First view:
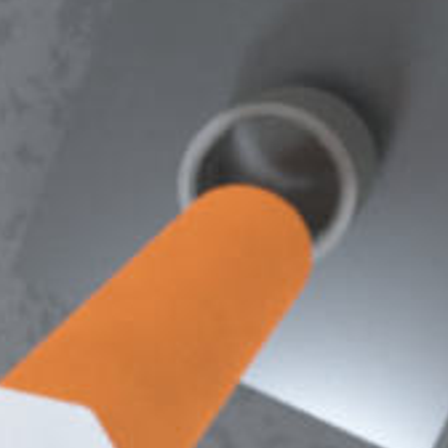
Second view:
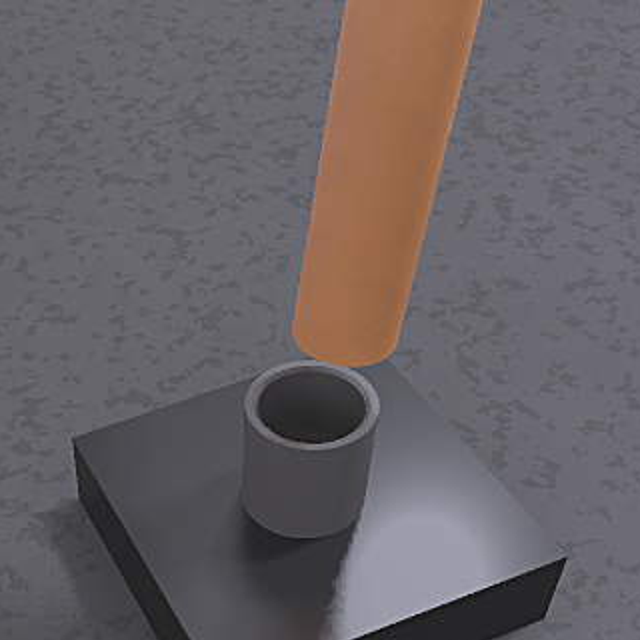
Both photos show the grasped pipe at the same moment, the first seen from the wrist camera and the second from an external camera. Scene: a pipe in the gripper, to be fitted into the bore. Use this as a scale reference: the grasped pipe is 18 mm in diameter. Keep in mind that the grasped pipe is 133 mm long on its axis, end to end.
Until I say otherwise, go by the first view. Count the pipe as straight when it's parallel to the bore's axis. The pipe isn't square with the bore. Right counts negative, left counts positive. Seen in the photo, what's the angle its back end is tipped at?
2°

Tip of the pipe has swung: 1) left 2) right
2

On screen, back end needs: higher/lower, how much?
Higher, 4°

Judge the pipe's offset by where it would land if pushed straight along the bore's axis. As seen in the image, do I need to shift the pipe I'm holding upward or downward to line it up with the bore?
upward

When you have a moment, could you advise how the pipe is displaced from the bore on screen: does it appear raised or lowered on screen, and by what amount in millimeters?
Lowered, 6.5 mm

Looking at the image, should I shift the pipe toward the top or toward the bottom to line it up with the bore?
Shift it toward the top of the image.
